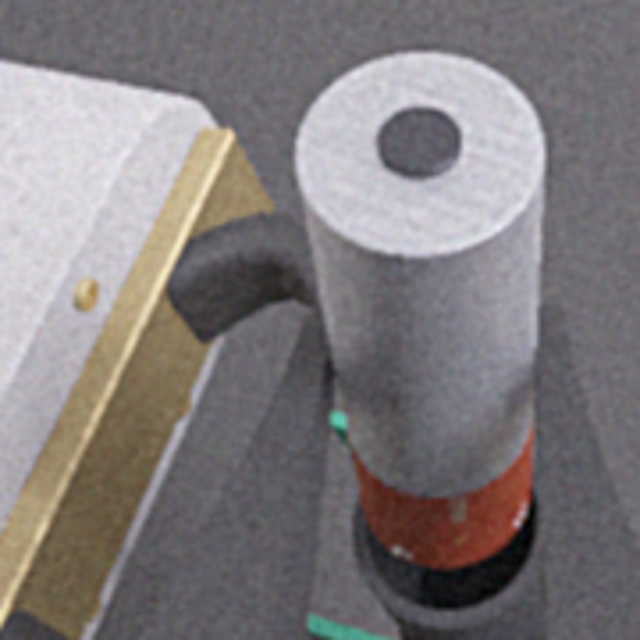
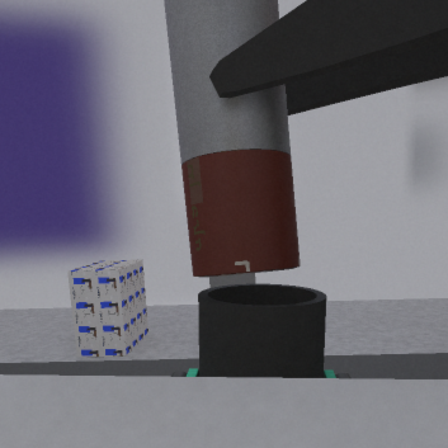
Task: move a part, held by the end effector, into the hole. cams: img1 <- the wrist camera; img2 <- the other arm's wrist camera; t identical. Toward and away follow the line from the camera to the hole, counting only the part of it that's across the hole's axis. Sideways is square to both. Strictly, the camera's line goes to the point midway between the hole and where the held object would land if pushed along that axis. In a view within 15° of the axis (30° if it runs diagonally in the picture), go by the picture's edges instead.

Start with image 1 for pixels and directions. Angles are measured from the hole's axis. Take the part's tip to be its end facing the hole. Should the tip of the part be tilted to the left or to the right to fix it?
The tip should be tilted to the right.

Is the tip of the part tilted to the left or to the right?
The tip is tilted to the left.

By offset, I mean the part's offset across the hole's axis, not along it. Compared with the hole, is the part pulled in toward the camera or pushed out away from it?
Pushed out
